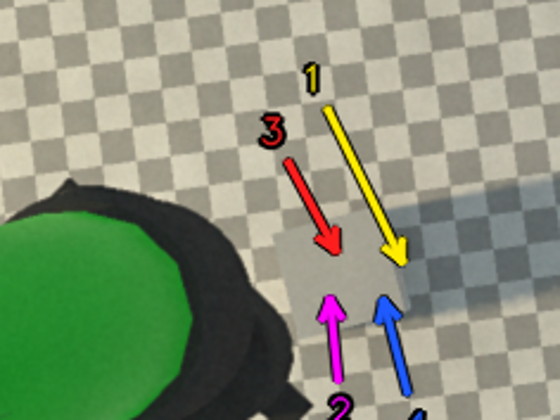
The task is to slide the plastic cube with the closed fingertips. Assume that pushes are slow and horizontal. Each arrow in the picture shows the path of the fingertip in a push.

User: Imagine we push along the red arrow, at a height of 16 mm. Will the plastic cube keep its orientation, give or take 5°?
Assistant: Yes.
